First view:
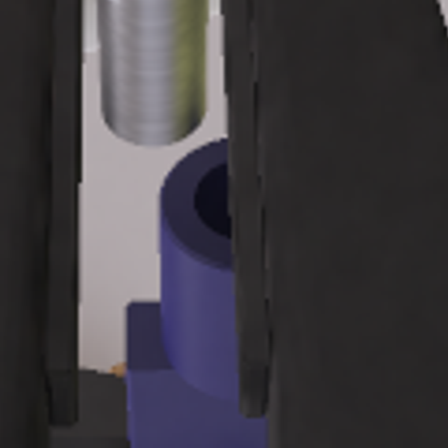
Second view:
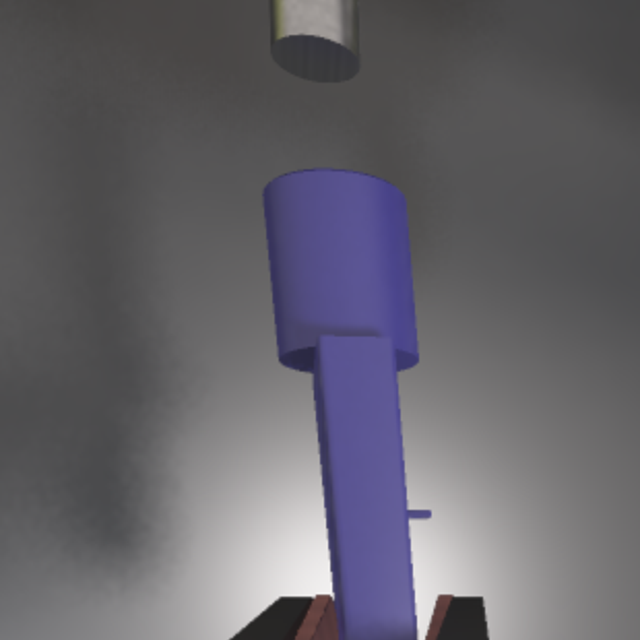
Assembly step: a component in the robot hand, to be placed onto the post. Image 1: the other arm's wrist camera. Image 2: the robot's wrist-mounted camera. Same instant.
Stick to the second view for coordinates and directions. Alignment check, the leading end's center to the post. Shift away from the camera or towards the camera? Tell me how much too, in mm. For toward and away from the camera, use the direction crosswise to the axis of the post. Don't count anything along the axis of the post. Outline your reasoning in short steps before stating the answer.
The second view: leading end at [335, 196], post at [315, 59]
The first view: leading end at [248, 198], post at [154, 105]
Let g be the gap along the axis, d the offset away from the second view's camera, and s the offset to the right in the second view
s ≈ 1.4 mm
In the second view it looks 10.5 mm out along the axis: 0.89 g + 0.46 d = 10.5
In the first view it looks 6.5 mm across the axis (right is positive): 1.0 d - 0.04 s = 6.5
Solving: g = 8.4 mm, d = 6.6 mm
Answer: Towards, 6.6 mm
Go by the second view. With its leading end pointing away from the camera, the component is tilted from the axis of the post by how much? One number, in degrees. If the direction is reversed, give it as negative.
-1
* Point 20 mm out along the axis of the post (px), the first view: [156, 278]
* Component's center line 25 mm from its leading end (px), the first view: [244, 410]
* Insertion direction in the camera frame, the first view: [0.06, -0.75, -0.65]
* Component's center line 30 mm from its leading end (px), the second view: [364, 523]
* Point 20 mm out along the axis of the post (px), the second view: [321, 301]
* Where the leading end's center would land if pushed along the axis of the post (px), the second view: [333, 101]
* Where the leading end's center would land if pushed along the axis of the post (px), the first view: [251, 121]
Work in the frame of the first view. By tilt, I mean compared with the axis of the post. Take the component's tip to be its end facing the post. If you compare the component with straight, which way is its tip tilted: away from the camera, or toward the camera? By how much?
Away from the camera, 4 degrees
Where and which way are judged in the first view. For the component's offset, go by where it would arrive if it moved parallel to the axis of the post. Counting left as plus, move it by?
6.6 mm
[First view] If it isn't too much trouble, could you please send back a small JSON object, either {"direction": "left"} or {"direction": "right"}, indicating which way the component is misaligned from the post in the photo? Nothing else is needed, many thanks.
{"direction": "right"}
